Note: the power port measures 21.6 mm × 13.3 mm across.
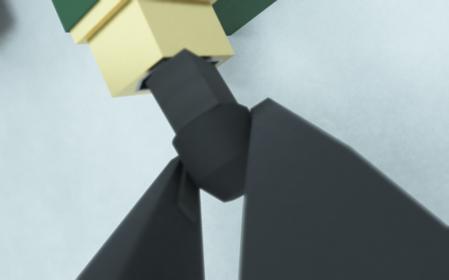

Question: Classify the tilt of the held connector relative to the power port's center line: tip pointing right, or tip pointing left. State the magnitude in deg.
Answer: left, 6 degrees
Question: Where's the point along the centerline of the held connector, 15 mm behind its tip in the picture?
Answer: (210, 123)
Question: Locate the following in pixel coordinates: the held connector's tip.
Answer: (179, 71)
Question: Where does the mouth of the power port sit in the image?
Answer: (176, 75)
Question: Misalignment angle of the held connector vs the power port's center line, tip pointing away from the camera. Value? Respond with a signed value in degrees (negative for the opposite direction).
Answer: +3
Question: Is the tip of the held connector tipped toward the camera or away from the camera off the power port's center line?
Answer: away
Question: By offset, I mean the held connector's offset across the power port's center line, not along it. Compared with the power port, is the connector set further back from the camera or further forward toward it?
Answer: Further forward
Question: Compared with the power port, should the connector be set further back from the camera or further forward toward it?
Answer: Further back
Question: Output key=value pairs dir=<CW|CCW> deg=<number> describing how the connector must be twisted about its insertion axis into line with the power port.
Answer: dir=CCW deg=22
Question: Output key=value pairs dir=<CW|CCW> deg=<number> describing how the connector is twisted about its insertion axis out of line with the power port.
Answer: dir=CW deg=22
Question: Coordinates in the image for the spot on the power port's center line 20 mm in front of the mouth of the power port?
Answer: (209, 147)
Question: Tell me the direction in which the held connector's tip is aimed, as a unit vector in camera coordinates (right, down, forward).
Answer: [-0.51, -0.84, 0.18]
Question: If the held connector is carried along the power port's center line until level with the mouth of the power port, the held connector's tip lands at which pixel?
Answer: (177, 67)
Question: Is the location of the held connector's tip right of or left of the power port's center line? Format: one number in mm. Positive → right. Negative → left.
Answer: +1.1
